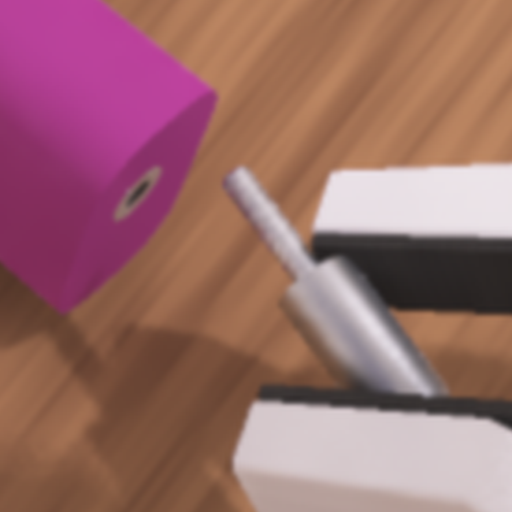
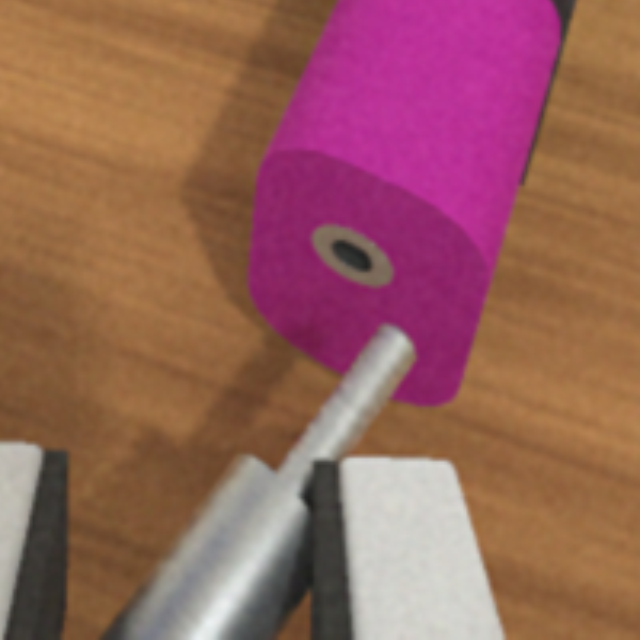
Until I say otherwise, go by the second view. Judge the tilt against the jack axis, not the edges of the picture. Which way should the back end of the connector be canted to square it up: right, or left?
It should be canted right.
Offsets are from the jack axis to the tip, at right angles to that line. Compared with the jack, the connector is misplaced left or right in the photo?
Right
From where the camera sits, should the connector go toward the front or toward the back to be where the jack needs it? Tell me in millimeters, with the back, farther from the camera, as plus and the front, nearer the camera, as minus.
+7 mm
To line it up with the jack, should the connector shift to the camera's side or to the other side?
the other side
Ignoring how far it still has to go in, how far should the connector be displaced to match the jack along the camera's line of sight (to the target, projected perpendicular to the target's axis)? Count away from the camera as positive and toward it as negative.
+7 mm
